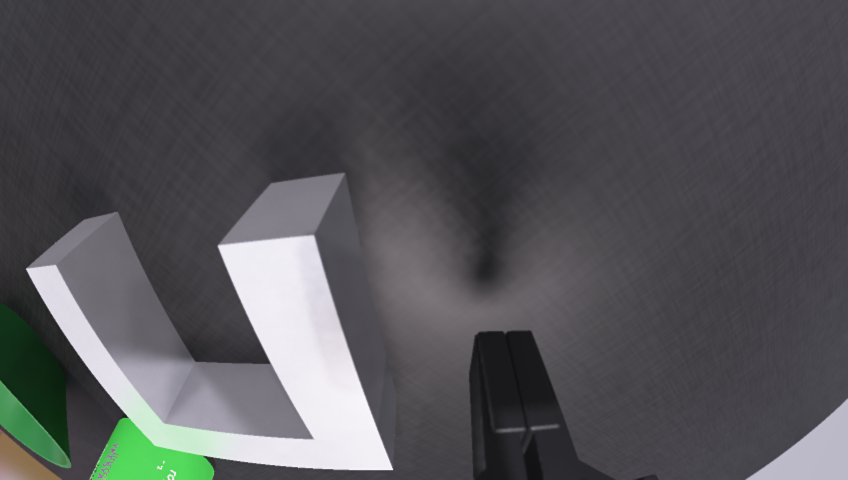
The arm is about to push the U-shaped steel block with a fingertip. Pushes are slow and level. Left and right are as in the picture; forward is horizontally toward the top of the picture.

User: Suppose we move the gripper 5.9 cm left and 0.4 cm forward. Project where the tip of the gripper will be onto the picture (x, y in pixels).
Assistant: [288, 343]

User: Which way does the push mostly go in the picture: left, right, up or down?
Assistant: left

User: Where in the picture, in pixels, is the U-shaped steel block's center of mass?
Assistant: [225, 367]

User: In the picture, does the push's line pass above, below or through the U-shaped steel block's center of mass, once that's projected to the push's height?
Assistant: Above it

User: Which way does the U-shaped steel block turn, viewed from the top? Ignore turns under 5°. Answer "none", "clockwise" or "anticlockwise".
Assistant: anticlockwise
